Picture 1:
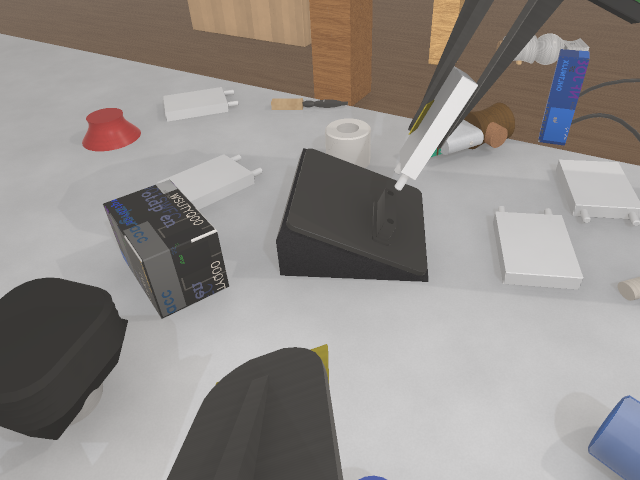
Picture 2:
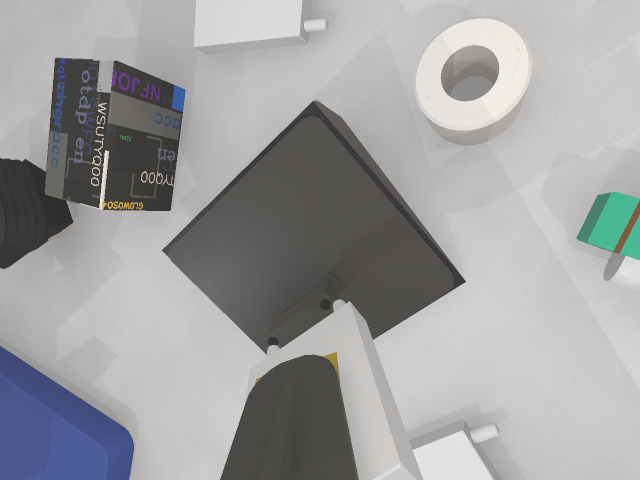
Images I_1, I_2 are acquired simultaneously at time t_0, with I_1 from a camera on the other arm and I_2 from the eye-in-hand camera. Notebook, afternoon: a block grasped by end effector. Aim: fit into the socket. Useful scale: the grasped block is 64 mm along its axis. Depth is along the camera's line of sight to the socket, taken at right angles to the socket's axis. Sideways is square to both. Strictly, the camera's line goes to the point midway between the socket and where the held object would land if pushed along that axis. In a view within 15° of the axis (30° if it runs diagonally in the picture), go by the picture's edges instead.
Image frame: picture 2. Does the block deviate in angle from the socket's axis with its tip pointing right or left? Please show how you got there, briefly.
Tip at (305, 327)
10 mm back along its center line: (307, 345)
If it were straight, that would be at (299, 346)
The difference has a component of 6.8 px right
At about 3.29 px/mm, that's 6.8 / 3.29 = 2.1 mm
Its rear end leans asin(2.1 / 10) = 12° that way, so its tip points left
=> Left
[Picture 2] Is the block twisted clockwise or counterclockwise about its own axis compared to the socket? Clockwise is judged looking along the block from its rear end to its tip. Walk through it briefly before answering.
Across its tip, its midline runs from (269, 352) to (344, 300)
Matched to the socket, that would run from (272, 355) to (341, 297)
So it's rolled about 6° clockwise
=> Clockwise
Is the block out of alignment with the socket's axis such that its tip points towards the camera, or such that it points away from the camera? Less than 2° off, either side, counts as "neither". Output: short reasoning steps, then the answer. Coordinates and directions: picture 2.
Tip at (305, 327)
10 mm back along its center line: (307, 345)
If it were straight, that would be at (299, 346)
The difference has a component of 3.0 px towards the camera
At about 2.66 px/mm, that's 3.0 / 2.66 = 1.1 mm
Its rear end leans asin(1.1 / 10) = 6° that way, so its tip points away from the camera
=> Away
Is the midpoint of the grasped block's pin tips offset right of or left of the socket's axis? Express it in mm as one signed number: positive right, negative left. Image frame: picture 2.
+2.9
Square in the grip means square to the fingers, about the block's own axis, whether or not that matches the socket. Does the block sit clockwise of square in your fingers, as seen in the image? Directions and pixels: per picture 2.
No
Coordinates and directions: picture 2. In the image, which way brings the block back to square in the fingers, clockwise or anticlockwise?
clockwise
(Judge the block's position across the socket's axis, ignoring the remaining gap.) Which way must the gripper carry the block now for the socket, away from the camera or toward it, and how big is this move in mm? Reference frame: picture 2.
Away from the camera, 8.4 mm.
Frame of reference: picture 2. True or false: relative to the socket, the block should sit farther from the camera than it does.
True
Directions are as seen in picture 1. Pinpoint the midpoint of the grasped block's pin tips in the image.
(396, 180)
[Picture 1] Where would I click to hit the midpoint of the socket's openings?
(390, 206)
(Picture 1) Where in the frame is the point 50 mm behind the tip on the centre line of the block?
(448, 100)
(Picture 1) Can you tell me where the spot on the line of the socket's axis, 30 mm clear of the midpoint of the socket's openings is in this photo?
(415, 163)
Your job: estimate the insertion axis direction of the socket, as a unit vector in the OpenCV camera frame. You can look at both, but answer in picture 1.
[-0.34, 0.70, 0.62]
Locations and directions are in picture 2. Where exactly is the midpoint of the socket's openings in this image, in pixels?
(298, 323)
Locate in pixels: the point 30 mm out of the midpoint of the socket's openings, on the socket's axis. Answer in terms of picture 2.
(277, 381)
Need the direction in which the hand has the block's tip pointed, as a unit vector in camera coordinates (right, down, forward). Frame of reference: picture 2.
[-0.06, -0.32, 0.94]
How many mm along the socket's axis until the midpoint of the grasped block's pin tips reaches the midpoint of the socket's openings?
11.9 mm
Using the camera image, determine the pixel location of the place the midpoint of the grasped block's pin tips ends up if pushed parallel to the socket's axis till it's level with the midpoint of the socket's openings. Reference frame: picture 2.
(312, 308)
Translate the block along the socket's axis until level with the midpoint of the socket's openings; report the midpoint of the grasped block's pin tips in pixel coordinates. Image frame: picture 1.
(387, 196)
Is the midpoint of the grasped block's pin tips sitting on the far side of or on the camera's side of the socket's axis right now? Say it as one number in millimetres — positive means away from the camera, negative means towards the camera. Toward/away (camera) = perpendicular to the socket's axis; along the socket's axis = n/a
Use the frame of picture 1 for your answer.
+7.9
